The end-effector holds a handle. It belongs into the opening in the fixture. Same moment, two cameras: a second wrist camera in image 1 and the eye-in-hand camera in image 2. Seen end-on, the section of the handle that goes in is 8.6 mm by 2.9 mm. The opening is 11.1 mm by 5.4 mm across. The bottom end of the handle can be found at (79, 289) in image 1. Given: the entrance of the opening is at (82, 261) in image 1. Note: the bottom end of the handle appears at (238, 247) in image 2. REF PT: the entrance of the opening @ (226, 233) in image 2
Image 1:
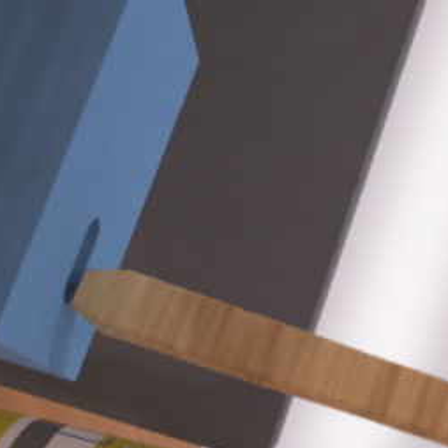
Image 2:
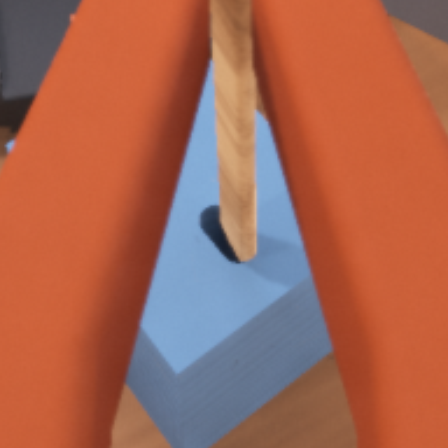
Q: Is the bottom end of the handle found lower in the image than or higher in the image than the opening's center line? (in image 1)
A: lower
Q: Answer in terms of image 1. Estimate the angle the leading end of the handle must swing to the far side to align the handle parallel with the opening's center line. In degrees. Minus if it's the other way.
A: -0.9
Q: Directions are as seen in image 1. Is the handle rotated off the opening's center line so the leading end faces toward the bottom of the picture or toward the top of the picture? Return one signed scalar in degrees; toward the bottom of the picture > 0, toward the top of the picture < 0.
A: 0.1
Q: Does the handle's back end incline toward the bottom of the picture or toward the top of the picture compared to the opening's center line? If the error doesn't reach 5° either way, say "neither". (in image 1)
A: neither
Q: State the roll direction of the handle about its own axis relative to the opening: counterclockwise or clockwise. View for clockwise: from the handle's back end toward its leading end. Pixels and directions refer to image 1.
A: clockwise
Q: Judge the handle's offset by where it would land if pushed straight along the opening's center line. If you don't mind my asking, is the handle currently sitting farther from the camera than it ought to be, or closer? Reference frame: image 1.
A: closer
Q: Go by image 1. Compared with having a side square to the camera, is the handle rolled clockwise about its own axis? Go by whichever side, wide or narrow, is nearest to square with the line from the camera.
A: yes
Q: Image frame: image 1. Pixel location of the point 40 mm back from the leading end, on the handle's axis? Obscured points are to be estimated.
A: (409, 400)
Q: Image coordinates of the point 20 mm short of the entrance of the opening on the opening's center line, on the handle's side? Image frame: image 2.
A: (225, 169)
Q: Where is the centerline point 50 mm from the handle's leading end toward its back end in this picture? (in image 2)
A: (233, 70)
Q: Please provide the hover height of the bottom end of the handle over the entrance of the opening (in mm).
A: 1 mm
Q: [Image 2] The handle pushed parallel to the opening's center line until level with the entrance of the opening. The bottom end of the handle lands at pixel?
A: (238, 249)
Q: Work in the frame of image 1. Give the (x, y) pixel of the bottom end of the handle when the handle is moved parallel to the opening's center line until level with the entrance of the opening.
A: (71, 286)
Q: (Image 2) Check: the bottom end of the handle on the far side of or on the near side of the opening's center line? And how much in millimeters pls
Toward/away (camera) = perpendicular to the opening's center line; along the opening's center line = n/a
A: near side, 3 mm
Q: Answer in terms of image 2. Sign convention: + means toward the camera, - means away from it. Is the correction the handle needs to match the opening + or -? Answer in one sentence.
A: The correction is -.
